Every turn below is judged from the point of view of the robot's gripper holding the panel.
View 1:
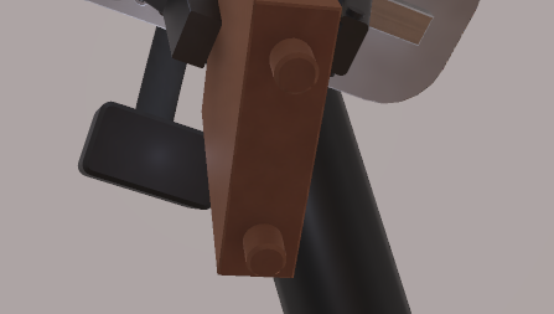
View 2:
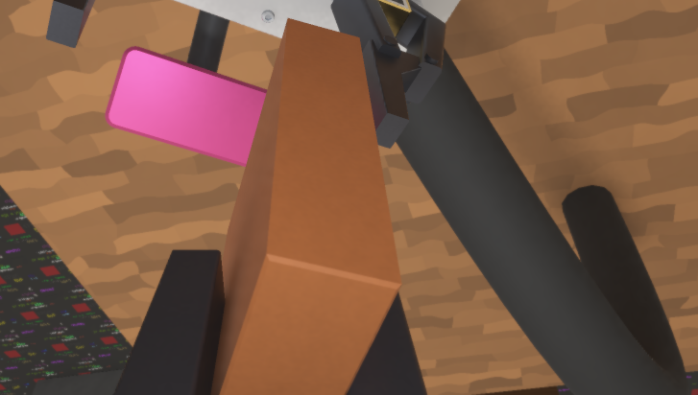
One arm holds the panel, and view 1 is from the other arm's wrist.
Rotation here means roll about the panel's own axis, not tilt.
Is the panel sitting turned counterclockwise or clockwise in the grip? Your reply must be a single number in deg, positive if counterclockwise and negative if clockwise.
-16

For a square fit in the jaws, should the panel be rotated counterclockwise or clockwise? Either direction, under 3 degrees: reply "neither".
Counterclockwise

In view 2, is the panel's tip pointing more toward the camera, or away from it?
Away
